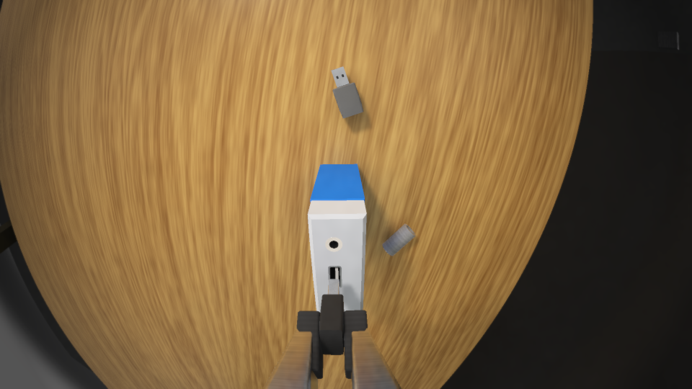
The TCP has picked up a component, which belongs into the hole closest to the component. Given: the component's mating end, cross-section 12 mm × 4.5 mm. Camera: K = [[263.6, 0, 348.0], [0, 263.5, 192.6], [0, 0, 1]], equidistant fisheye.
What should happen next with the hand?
It's lined up and straight, so guide it straight in.
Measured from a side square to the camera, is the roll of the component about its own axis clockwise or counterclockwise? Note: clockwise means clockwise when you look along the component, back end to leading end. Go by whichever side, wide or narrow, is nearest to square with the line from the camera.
counterclockwise
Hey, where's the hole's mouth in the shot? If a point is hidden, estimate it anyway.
(335, 277)
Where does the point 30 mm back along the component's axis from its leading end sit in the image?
(331, 341)
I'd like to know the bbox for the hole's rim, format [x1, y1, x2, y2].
[329, 267, 340, 286]
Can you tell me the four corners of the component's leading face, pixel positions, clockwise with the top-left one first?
(328, 278), (339, 278), (340, 298), (330, 298)
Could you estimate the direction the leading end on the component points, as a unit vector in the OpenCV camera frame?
[-0.01, -0.36, 0.93]
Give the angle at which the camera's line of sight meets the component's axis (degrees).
42.2°
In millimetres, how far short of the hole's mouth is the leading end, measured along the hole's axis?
8.3 mm
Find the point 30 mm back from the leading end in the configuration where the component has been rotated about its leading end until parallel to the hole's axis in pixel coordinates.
(333, 341)
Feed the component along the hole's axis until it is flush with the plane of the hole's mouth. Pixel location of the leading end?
(335, 277)
